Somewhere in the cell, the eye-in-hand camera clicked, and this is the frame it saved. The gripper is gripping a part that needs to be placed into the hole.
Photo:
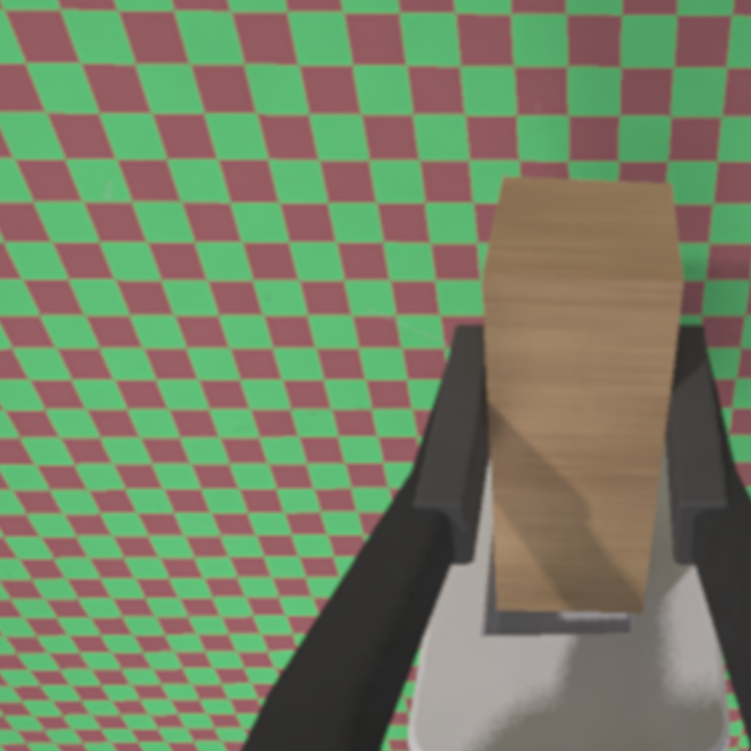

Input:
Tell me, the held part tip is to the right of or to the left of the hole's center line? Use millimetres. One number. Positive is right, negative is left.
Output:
2.6

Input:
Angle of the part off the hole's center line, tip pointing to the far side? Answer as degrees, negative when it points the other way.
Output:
-1

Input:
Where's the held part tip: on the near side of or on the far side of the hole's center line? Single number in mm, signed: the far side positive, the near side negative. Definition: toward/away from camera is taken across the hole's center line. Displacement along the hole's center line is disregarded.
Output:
1.4

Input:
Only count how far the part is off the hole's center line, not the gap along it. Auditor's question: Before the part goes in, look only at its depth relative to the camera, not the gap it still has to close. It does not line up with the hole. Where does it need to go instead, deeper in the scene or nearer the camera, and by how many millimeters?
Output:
Nearer the camera, 1.4 mm

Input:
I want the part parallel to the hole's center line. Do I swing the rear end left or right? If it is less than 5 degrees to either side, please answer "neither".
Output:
neither

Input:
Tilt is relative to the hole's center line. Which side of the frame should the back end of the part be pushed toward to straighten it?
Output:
Left

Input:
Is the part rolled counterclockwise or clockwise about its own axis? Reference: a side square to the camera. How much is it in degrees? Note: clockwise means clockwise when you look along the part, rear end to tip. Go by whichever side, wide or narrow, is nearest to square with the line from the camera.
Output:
0 degrees
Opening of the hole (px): (559, 568)
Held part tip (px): (572, 550)
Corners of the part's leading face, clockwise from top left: (510, 494), (638, 499), (642, 614), (496, 609)
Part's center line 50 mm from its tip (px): (580, 343)
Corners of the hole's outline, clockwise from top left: (496, 513), (626, 511), (631, 631), (483, 634)
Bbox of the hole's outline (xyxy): [483, 511, 631, 634]
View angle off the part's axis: 37 degrees
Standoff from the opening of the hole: 3.2 mm
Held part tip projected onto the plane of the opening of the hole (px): (573, 561)
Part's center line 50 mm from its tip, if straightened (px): (563, 348)
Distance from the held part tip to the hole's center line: 2.9 mm
